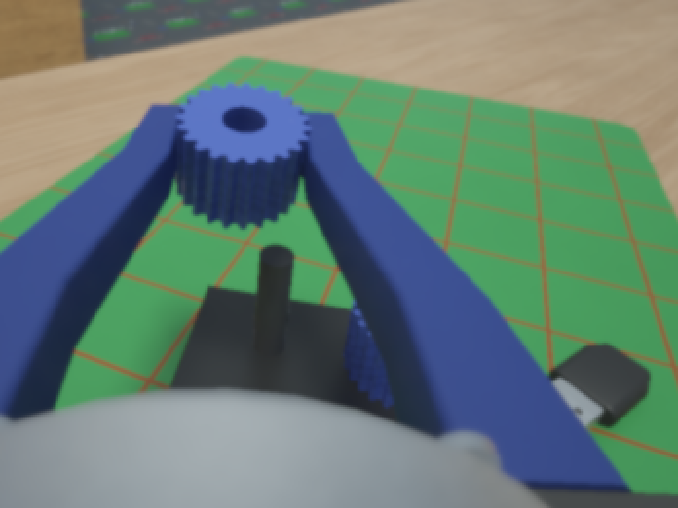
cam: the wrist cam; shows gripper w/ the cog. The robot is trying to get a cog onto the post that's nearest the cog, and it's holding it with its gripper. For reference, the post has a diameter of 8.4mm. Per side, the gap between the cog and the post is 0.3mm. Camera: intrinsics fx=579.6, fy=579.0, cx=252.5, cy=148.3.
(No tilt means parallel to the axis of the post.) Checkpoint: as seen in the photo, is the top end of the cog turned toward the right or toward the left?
right
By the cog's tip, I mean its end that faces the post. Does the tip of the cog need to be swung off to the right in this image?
Yes.
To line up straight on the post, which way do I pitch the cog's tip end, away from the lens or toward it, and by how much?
Toward the lens, 11.8°
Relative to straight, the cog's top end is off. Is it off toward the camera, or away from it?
toward
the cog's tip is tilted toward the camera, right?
no
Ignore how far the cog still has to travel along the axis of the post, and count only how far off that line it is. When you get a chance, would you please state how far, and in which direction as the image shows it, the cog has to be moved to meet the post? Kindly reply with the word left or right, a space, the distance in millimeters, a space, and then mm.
right 10.1 mm
